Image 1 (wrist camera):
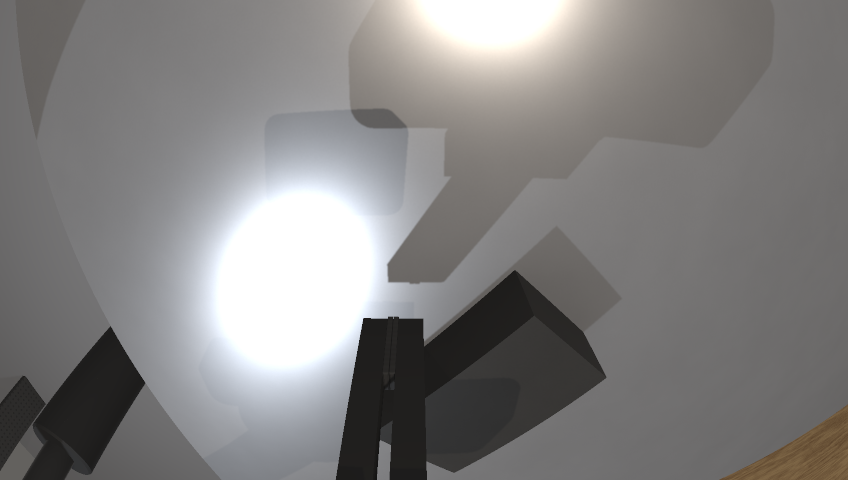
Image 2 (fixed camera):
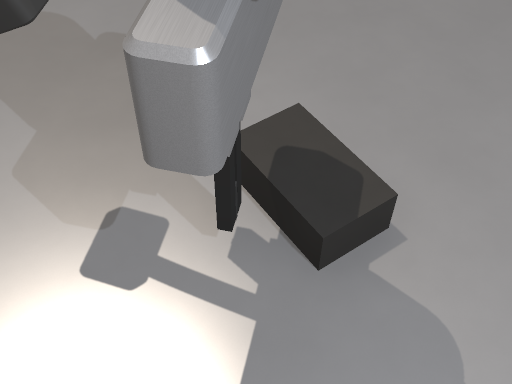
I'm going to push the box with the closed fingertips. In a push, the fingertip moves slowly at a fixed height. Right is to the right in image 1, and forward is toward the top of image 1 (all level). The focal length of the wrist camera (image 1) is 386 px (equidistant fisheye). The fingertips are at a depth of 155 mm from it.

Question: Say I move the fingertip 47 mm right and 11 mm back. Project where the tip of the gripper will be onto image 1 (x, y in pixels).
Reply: (503, 342)

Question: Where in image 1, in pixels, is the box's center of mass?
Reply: (482, 386)

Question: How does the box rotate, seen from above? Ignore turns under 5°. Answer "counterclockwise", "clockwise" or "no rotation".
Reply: clockwise
